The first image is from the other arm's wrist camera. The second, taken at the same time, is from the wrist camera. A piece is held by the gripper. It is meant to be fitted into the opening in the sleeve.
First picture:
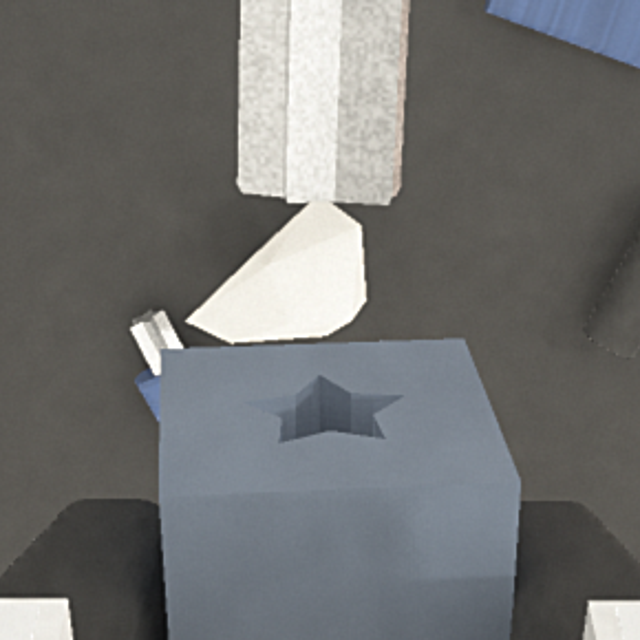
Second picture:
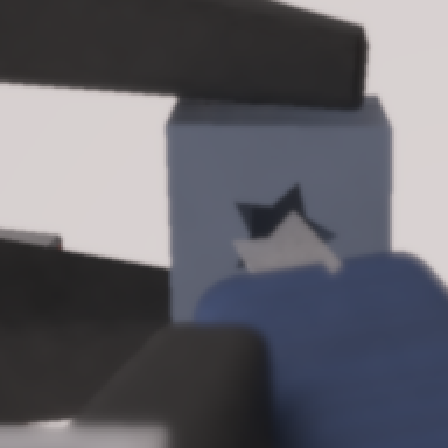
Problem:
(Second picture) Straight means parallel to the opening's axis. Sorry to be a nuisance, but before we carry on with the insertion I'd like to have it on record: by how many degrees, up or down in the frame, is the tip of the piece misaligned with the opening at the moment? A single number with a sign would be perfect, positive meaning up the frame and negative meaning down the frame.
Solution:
+3.8°

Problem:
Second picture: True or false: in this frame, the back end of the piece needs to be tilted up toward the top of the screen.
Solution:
True

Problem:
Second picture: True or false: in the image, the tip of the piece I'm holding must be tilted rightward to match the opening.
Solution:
True

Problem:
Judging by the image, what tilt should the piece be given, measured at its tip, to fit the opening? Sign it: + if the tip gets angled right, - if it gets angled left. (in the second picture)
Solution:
12.0°

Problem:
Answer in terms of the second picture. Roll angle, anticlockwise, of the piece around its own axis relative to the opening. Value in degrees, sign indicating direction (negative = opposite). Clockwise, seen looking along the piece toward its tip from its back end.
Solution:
+6.4

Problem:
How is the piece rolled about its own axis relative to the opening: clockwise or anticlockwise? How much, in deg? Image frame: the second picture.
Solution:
6.4 deg anticlockwise
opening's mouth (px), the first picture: (326, 410)
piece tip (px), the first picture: (324, 196)
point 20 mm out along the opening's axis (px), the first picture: (323, 21)
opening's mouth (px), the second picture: (281, 235)
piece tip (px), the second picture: (281, 265)
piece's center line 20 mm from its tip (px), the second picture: (345, 346)
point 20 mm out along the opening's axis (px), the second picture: (281, 290)
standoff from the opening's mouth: 12 mm
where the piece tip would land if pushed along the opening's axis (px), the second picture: (281, 235)
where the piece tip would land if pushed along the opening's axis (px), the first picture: (326, 410)

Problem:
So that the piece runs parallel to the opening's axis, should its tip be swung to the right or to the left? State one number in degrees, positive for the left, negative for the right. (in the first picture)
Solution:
-2.4

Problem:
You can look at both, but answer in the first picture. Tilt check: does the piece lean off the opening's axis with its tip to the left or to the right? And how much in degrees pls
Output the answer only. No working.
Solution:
2.4 deg left
